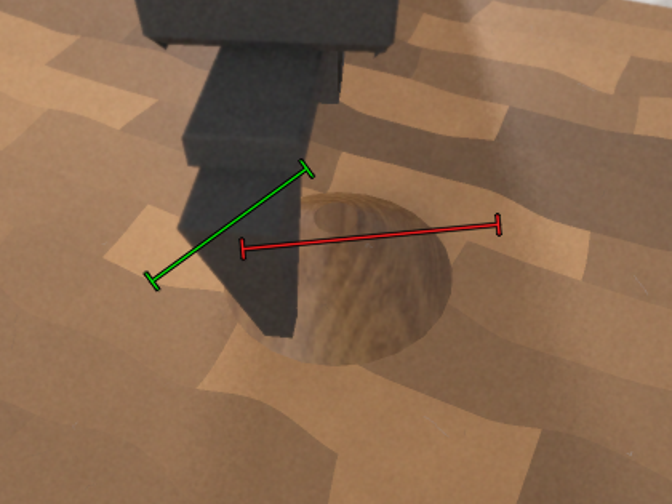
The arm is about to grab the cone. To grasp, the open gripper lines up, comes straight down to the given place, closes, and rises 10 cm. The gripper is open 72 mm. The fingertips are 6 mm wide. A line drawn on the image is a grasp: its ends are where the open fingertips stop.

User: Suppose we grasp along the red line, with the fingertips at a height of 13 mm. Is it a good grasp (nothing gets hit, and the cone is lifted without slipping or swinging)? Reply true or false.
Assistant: false
